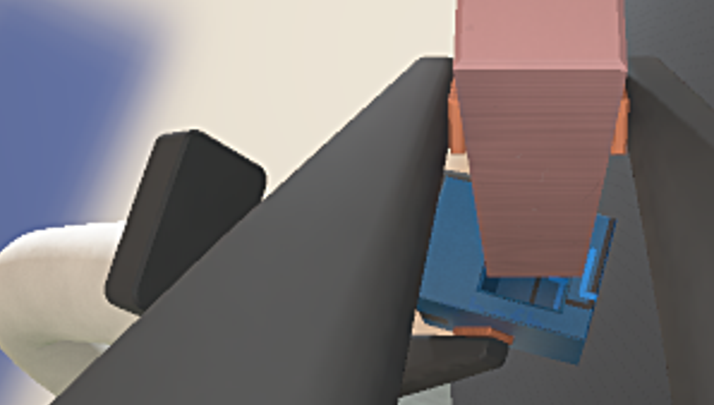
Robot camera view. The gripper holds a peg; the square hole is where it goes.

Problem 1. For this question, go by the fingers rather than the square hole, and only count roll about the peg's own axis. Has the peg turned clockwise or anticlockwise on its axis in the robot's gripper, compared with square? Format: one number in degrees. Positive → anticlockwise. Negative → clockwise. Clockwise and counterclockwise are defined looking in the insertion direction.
0

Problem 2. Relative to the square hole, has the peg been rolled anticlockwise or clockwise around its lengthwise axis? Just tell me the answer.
anticlockwise

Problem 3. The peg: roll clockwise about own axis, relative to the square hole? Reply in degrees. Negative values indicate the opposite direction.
-15

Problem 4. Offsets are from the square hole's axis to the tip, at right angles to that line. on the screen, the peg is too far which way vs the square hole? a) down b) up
a

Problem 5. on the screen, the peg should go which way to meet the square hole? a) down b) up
b
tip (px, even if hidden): (535, 233)
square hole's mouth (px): (530, 261)
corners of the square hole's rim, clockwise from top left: (502, 214), (580, 233), (559, 309), (480, 288)
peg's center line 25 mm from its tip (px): (536, 193)
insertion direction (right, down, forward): [0.07, 0.47, 0.88]
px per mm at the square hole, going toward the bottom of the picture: 4.0
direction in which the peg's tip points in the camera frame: [0.07, 0.47, 0.88]
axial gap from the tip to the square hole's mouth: 30 mm
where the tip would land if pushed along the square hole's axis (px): (535, 269)
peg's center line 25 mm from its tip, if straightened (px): (535, 193)
